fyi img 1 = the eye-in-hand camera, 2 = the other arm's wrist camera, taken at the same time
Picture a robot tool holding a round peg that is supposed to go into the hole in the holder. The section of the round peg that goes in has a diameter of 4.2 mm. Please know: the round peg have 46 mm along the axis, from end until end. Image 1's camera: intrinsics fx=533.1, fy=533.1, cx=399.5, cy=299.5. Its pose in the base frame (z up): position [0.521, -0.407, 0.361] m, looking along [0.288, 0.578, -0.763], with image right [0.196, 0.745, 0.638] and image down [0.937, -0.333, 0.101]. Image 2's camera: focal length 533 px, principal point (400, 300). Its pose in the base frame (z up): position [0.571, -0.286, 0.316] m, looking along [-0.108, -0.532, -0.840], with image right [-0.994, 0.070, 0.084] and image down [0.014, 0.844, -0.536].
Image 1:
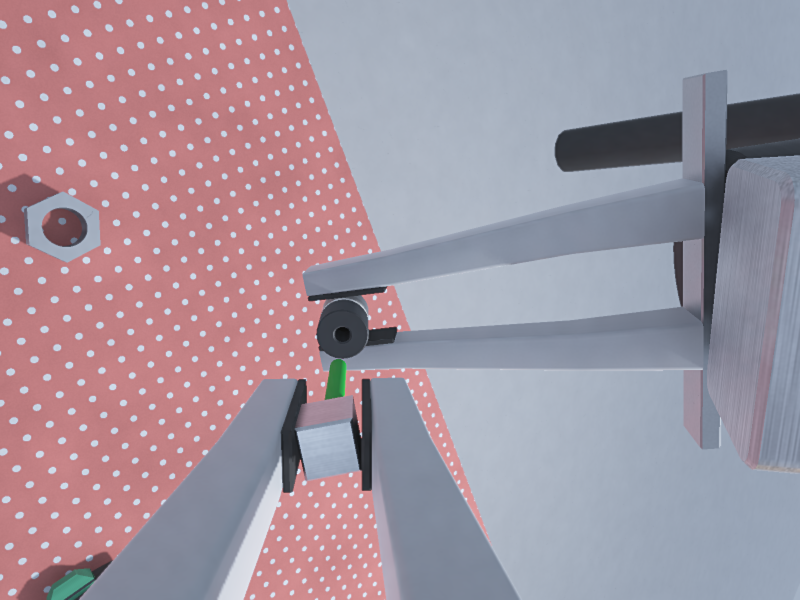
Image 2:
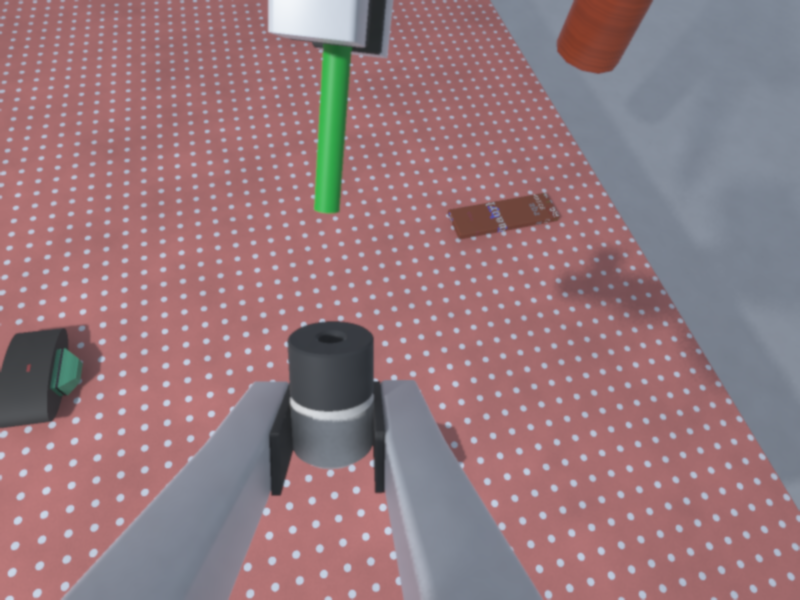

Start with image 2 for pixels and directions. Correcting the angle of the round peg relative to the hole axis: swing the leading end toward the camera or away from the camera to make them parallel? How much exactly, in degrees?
toward, 2 degrees

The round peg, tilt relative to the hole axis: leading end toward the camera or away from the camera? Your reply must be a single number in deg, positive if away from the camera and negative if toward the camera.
2

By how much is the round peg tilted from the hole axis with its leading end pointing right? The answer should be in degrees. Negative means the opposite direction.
-5

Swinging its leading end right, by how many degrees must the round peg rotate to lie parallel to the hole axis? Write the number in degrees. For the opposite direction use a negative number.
5
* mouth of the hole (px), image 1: (342, 335)
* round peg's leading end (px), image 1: (338, 366)
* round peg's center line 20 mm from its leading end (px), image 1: (334, 395)
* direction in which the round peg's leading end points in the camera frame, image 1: [-0.08, -0.19, 0.98]
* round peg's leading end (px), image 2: (326, 210)
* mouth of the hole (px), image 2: (331, 336)
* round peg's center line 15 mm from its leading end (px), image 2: (333, 114)
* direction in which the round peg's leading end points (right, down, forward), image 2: [-0.12, 0.92, 0.37]
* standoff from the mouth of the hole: 22.7 mm
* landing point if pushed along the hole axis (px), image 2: (329, 336)
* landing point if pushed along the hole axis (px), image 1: (342, 335)

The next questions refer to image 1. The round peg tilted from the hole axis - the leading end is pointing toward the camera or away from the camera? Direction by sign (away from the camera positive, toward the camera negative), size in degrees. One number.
5

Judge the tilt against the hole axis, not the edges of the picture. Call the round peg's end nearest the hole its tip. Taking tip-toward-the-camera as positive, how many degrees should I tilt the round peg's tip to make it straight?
5 degrees
